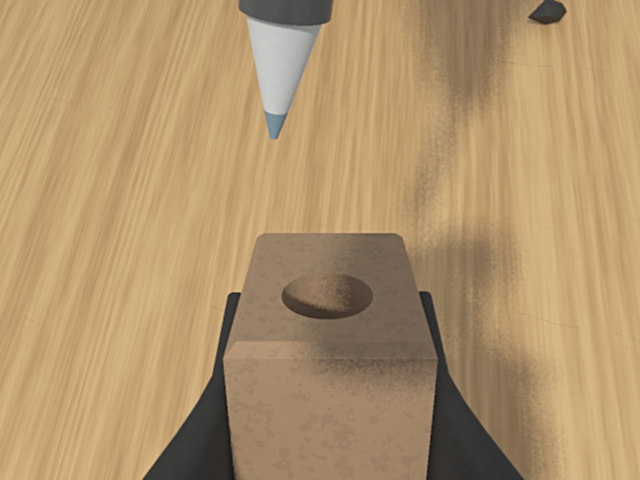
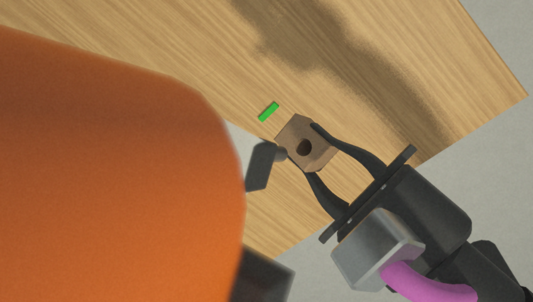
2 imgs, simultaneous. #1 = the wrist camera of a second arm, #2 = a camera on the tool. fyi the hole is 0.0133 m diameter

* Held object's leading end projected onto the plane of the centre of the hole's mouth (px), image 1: [280, 298]
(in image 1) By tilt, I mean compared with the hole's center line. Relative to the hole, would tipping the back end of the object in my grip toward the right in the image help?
No
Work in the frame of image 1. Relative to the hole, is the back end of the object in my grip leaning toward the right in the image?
Yes
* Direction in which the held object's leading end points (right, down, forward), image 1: [-0.13, 0.81, 0.57]
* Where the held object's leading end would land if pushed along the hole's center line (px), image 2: [298, 154]
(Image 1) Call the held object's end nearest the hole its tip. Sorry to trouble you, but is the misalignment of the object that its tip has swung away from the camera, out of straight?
Yes
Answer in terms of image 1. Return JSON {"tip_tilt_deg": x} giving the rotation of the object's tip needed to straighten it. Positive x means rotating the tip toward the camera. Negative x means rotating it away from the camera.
{"tip_tilt_deg": 11}
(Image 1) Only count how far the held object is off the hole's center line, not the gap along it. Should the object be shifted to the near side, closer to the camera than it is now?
No
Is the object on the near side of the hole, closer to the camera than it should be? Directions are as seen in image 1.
Yes
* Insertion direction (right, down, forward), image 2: [0.47, 0.03, 0.88]
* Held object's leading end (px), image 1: [273, 137]
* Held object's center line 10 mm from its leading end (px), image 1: [280, 58]
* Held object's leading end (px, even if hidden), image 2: [285, 154]
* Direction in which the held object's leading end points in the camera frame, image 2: [0.26, 0.01, 0.97]
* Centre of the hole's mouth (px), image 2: [303, 147]
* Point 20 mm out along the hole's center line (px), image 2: [292, 145]
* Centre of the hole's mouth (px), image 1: [327, 294]
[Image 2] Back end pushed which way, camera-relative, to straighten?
Away from the camera.
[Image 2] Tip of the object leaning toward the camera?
No
